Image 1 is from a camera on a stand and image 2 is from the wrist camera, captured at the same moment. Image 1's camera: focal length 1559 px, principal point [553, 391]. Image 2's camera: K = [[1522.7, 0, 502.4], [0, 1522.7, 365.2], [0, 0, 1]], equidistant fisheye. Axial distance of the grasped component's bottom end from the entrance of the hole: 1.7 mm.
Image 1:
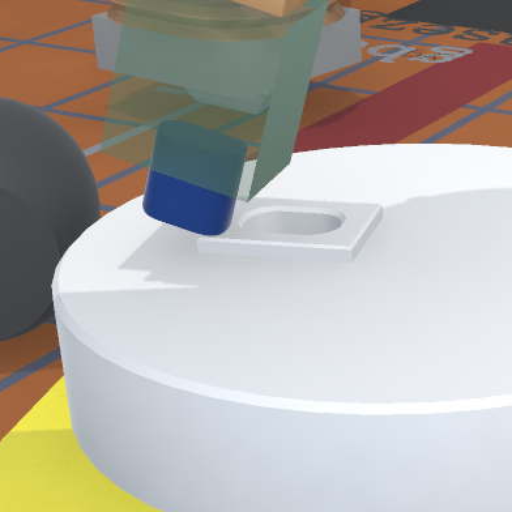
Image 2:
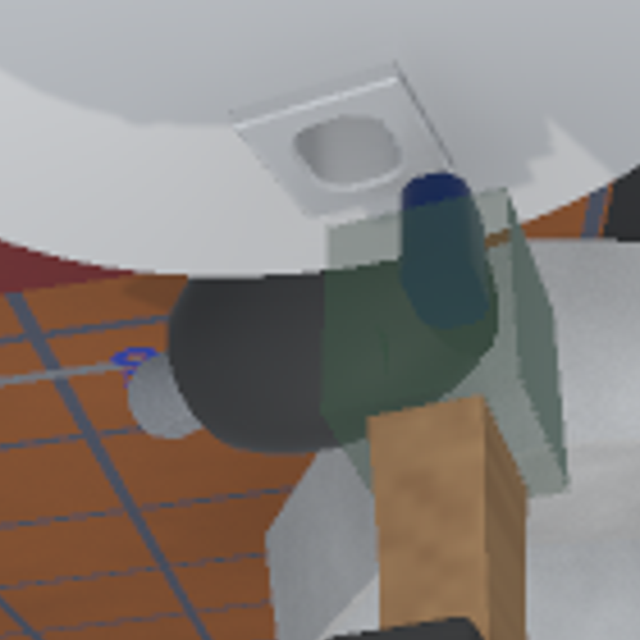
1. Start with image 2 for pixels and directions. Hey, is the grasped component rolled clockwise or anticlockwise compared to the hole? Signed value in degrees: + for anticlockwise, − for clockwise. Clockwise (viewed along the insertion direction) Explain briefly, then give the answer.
Across its tip, its midline runs from [410, 216] to [474, 201]
Matched to the hole, that would run from [410, 216] to [474, 201]
So it's rolled about 0°
Answer: 0
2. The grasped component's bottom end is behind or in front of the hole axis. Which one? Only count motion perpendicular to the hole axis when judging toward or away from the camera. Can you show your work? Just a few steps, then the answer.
Image 2: tip at [442, 209], hole at [349, 155]
Image 1: tip at [185, 218], hole at [292, 220]
Let g be the gap along the axis, d the offset away from image 2's camera, and s the offset to the right in image 2
s ≈ 8.9 mm
In image 2 it looks 7.3 mm out along the axis: 0.85 g + 0.52 d - 0.02 s = 7.3
In image 1 it looks -14.4 mm across the axis (right is positive): -0.86 d - 0.51 s = -14.4
Solving: g = 1.8 mm, d = 11.5 mm
Answer: behind
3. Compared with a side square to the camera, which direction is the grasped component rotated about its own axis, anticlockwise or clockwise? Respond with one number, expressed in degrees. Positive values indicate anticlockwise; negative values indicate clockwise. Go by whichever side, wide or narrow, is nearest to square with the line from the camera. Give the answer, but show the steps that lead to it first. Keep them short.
Across its tip, its midline runs from [410, 216] to [474, 201]
Square to the camera, that would run from [408, 210] to [476, 208]
So it's rolled about 16° anticlockwise
Answer: 16
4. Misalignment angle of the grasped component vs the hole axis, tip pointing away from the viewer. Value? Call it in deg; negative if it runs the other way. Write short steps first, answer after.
If it were straight, the grasped component would be seen about 61° from end-on
It's seen about 46° from end-on
Its tail end leans 61 - 46 = 15° toward the viewer, so its tip points away from the viewer
Answer: 15
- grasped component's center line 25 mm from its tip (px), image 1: [222, 45]
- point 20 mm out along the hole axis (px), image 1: [282, 80]
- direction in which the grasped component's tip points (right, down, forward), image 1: [-0.29, 0.86, 0.43]
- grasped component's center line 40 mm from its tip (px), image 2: [452, 518]
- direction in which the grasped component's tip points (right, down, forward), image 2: [-0.05, -0.79, 0.62]
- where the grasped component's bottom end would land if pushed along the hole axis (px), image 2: [440, 195]
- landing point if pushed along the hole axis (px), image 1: [187, 229]
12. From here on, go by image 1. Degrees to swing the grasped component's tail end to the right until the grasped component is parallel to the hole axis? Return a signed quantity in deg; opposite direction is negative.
-16
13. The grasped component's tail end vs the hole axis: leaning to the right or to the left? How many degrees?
right, 16°
